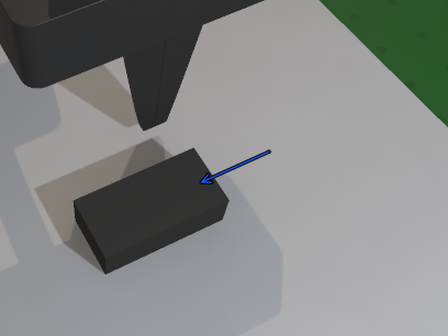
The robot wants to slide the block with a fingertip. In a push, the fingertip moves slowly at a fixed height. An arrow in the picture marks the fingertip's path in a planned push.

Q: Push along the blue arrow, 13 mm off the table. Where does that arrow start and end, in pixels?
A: From (269, 151) to (201, 182)

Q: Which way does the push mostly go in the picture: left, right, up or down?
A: left

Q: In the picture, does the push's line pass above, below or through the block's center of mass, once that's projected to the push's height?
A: Through it

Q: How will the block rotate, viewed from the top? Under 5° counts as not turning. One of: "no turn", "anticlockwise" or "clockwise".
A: no turn
